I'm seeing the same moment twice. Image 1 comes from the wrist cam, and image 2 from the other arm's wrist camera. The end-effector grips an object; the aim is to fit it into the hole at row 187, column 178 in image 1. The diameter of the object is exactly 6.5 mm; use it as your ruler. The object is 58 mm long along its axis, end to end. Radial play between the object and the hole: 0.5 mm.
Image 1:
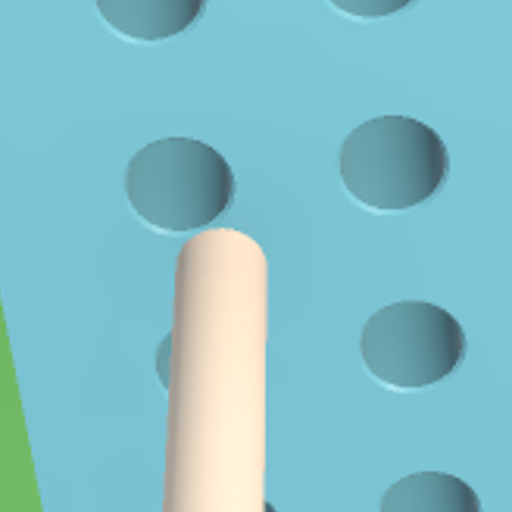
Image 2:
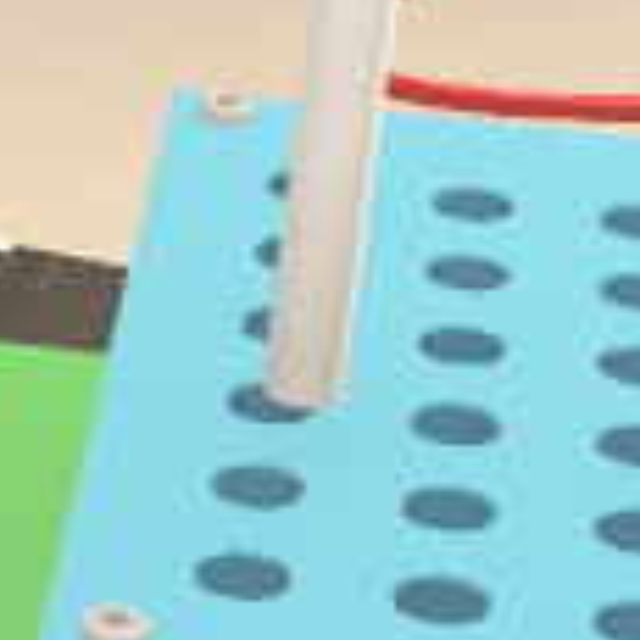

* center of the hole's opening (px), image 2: (269, 401)
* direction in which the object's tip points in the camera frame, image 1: [0.01, -0.63, 0.78]

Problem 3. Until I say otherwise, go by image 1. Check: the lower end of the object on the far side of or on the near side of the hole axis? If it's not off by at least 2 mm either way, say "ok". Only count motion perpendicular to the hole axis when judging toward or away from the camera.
far side

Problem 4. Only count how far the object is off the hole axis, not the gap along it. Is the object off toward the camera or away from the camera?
away from the camera
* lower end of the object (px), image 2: (301, 390)
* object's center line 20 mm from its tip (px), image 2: (332, 164)

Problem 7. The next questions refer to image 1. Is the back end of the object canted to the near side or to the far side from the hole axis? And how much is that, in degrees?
0 deg
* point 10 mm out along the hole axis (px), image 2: (283, 292)

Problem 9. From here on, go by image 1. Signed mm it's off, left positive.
-3.3 mm

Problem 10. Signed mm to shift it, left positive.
3.3 mm
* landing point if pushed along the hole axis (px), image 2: (296, 430)
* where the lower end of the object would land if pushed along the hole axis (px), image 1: (222, 241)
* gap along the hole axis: 3.7 mm
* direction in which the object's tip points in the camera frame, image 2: [-0.03, 0.83, 0.56]
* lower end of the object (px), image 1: (221, 268)
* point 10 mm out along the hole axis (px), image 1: (174, 261)
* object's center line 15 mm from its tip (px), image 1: (217, 384)
